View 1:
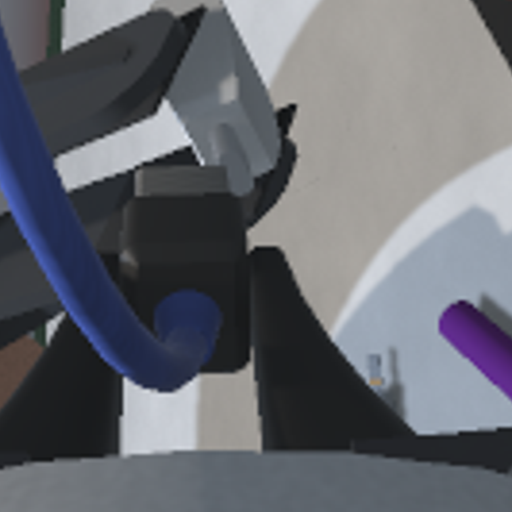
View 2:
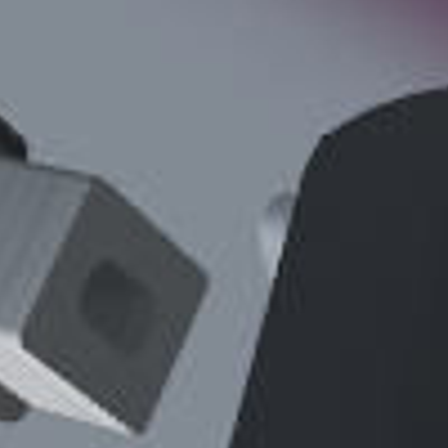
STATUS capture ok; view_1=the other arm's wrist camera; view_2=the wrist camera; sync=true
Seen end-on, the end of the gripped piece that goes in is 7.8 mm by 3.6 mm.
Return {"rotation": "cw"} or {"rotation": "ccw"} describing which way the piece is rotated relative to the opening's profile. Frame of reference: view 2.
{"rotation": "cw"}
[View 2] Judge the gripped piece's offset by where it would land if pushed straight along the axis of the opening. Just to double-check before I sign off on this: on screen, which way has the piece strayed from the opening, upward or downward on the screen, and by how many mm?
Upward, 6.2 mm
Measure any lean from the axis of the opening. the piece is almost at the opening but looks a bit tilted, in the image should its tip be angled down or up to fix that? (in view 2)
its tip should be angled down.
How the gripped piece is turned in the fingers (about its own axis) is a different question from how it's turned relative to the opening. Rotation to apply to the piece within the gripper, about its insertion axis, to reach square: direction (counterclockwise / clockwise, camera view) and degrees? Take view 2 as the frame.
clockwise, 15°
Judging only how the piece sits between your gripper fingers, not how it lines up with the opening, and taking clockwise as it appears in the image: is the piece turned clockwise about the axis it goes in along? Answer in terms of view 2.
No
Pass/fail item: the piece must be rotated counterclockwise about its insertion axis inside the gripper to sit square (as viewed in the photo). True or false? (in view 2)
False
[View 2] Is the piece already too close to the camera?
No
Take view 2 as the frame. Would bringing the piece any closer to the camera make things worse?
No
